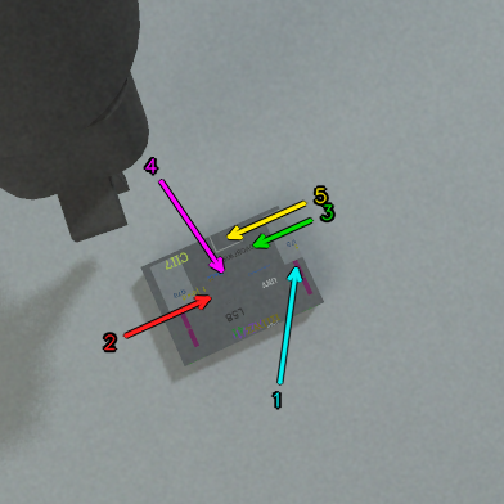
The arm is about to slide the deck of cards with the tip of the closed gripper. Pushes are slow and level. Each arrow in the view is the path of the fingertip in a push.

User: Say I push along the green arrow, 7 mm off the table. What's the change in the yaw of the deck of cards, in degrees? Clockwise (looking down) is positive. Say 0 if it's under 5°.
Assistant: -9
